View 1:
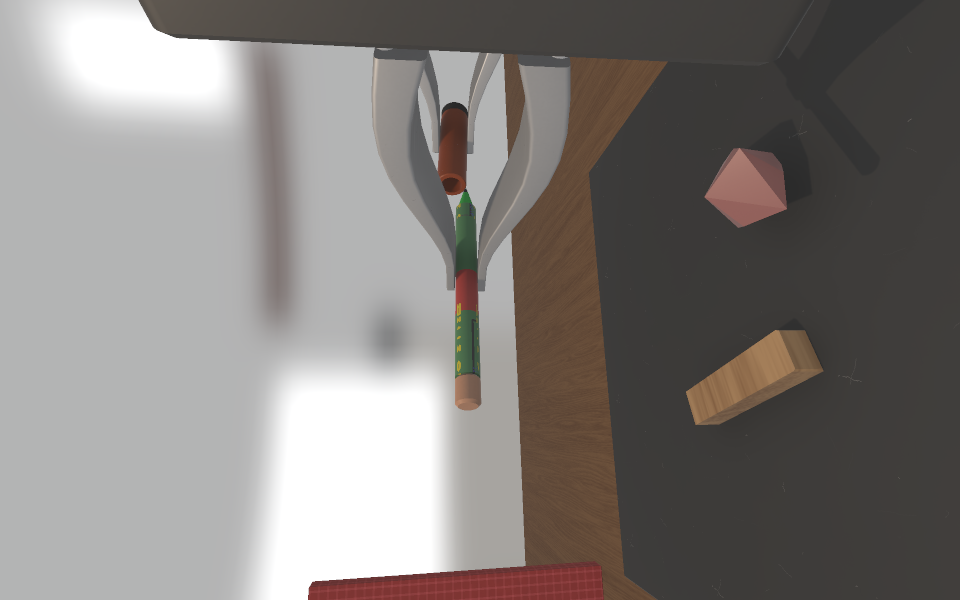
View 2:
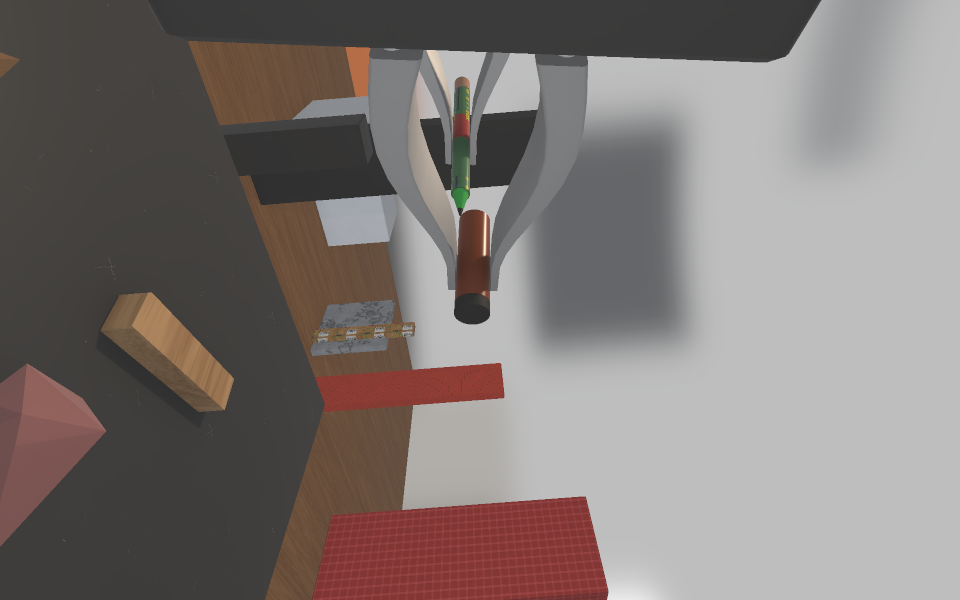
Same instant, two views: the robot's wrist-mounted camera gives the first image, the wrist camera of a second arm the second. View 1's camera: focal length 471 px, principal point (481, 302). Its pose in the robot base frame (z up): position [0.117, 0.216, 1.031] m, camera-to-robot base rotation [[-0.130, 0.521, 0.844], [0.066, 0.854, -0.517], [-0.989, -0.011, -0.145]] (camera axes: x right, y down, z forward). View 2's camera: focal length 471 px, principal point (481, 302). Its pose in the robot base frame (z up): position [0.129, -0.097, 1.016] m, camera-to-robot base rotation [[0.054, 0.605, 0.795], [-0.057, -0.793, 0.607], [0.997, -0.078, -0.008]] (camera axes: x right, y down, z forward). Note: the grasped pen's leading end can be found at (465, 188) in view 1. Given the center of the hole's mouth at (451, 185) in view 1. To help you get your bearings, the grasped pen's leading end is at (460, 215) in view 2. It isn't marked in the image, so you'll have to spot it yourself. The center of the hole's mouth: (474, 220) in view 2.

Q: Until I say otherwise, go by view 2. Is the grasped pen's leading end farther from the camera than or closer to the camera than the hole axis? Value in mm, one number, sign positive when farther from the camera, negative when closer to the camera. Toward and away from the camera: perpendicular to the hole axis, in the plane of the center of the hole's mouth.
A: -0.4
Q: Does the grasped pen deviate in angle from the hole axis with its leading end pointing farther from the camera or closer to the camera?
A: farther
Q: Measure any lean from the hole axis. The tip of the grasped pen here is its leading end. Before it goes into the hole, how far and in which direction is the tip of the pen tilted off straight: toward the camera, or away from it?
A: 3° away from the camera
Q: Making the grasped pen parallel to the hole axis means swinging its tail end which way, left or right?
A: right
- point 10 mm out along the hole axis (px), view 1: (450, 201)
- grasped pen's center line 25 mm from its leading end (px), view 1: (466, 229)
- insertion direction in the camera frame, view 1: [0.00, -0.85, 0.53]
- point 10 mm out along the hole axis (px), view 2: (475, 205)
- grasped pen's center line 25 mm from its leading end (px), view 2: (460, 176)
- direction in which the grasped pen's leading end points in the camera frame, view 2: [0.01, 0.83, -0.56]
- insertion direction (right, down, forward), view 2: [-0.01, 0.80, -0.61]
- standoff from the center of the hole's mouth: 2.6 mm
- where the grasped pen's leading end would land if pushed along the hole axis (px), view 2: (459, 219)
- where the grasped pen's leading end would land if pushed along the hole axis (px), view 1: (465, 184)
